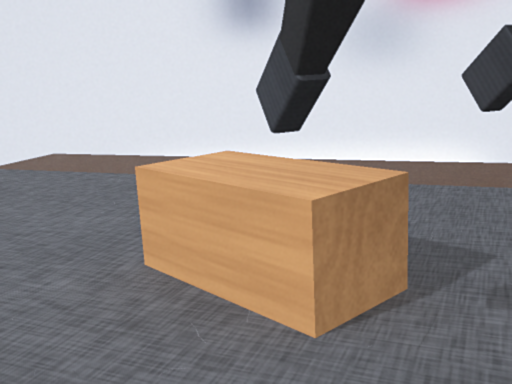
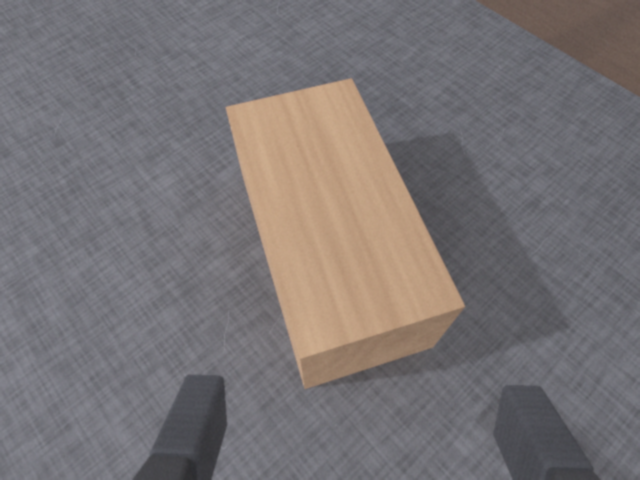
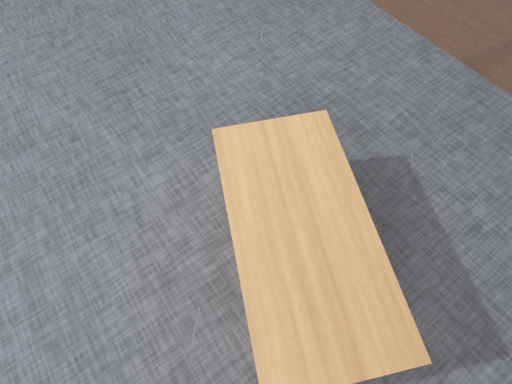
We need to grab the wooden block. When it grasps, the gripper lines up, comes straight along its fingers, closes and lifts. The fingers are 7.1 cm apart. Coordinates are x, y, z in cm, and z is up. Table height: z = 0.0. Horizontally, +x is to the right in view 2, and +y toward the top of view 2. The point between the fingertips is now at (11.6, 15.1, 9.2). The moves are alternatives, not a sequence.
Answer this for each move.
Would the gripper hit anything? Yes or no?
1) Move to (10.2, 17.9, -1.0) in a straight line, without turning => Yes
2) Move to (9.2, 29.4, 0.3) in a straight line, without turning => Yes
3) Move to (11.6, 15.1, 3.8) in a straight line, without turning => No
